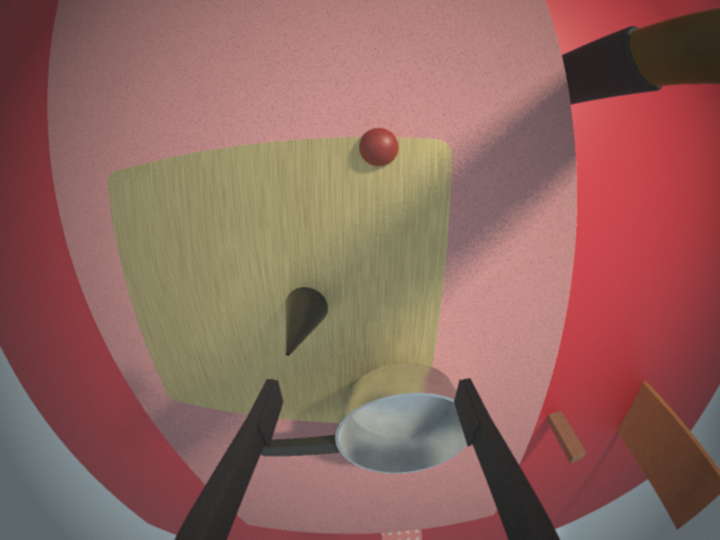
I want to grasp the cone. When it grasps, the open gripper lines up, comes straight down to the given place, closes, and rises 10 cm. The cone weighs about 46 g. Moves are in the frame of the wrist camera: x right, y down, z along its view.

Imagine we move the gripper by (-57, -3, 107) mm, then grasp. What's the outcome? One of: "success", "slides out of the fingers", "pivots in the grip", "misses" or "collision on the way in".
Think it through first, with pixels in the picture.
Open fingertips: (251, 337) and (351, 340)
Their height above the table: 61 mm
Way in: clear.
The fingers overlap it by 23 mm from their tips.
Width at the pads: 15 mm
Once gripped, the pads press on it about 15° from head-on.
Weight: about 46 g
Center of mass: (302, 317), 0 mm horizontally from the middle of where it's gripped
The pads can hold that.
Answer: success

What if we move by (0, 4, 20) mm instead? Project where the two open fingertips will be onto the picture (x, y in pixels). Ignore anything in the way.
(290, 384) and (445, 383)

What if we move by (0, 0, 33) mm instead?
(294, 370) and (439, 370)

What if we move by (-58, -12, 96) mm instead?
(245, 329) and (349, 332)

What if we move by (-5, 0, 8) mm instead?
(276, 384) and (443, 385)
